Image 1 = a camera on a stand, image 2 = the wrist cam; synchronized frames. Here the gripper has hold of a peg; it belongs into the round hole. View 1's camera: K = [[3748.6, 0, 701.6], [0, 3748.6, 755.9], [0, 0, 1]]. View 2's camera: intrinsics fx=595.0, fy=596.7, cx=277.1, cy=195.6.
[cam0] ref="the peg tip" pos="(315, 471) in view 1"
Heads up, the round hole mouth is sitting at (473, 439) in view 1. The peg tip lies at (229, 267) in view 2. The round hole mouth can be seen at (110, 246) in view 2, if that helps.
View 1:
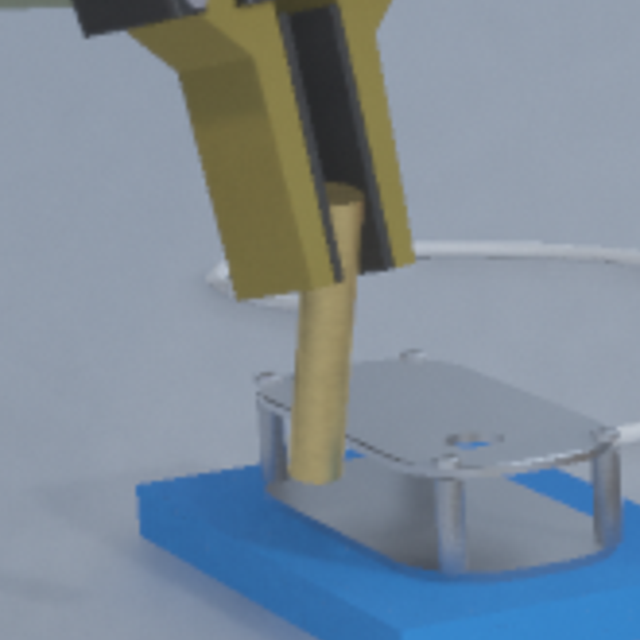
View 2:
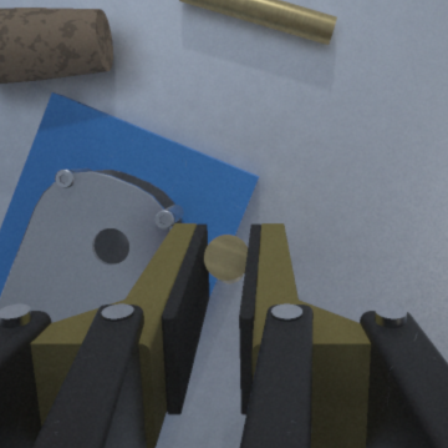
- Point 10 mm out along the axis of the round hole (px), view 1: (470, 383)
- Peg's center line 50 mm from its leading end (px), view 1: (334, 194)
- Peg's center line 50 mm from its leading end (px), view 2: (227, 257)
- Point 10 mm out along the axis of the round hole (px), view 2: (100, 252)
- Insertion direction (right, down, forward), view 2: [-0.01, -0.08, 1.00]
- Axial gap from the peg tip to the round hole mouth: 1 mm
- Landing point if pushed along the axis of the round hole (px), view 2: (229, 266)
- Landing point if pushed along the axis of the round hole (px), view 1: (315, 478)
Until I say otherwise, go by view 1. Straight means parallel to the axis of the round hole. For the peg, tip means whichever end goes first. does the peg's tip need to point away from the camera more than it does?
no
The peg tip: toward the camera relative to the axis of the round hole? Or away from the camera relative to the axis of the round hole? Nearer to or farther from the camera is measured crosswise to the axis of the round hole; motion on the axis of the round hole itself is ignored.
Toward
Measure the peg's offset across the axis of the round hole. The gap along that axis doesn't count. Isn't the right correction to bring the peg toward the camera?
No
